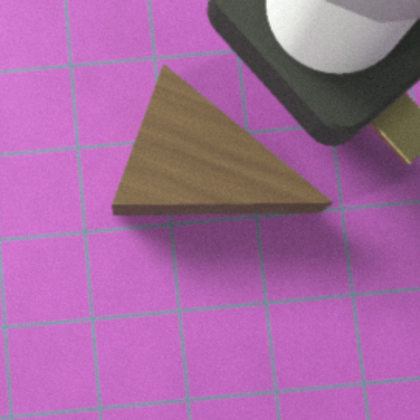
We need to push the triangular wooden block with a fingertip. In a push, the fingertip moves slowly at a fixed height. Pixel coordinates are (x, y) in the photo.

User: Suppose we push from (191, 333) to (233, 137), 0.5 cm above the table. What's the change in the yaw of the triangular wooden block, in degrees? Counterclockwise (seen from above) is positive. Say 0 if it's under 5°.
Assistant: 40
